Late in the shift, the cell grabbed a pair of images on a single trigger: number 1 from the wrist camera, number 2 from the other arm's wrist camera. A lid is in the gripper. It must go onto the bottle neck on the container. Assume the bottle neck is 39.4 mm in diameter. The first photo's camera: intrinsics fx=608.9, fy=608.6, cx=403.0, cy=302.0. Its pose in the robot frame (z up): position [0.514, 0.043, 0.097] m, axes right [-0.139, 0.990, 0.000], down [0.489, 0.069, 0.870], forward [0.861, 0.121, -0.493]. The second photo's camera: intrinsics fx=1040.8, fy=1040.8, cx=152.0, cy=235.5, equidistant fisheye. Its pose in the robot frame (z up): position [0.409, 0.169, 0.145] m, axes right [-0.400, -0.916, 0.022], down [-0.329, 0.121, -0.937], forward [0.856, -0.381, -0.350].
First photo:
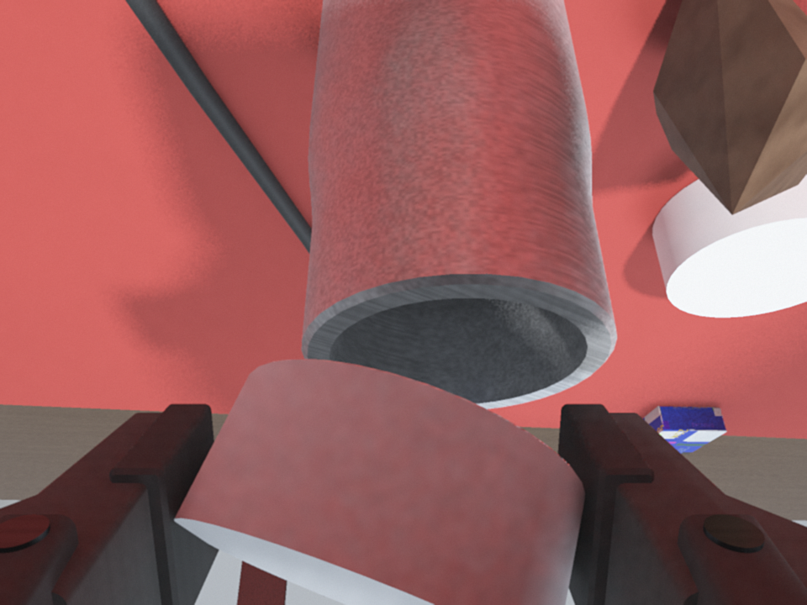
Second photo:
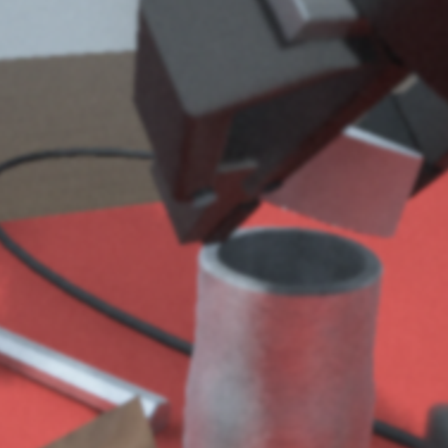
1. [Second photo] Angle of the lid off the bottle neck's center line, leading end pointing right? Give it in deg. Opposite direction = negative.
-15
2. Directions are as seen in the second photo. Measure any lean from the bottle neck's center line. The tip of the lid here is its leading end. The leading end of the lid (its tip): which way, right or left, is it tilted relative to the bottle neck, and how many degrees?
Left, 15°
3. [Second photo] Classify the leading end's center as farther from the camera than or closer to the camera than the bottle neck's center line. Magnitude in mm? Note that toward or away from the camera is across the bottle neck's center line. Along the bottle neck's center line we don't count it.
Farther, 8.9 mm
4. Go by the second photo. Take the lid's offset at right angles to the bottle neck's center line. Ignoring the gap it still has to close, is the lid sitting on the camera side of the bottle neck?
No
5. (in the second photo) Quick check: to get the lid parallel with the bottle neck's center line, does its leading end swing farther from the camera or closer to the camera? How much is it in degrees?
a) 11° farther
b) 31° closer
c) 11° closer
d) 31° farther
a
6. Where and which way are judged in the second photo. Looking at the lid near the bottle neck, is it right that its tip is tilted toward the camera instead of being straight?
Yes
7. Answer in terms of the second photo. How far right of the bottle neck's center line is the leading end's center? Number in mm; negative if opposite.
0.6
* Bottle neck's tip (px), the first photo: (456, 361)
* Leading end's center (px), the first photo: (408, 448)
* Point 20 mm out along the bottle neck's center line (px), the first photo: (464, 526)
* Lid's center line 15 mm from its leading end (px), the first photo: (366, 567)
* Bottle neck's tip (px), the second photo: (291, 256)
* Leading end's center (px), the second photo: (298, 201)
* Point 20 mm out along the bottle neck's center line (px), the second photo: (298, 165)
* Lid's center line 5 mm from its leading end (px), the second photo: (306, 179)
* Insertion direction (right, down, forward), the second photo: [-0.02, 0.94, 0.35]
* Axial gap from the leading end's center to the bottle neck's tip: 9.4 mm
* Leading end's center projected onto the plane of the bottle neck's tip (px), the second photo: (295, 241)
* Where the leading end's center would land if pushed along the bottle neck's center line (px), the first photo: (407, 380)
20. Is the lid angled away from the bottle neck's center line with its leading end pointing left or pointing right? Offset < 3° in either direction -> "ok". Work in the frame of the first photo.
Right
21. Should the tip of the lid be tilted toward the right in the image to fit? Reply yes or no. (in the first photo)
no
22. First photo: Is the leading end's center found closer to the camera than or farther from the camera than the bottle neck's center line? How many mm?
Farther, 6.1 mm
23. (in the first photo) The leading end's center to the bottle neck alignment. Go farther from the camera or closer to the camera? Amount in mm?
Closer, 6.1 mm
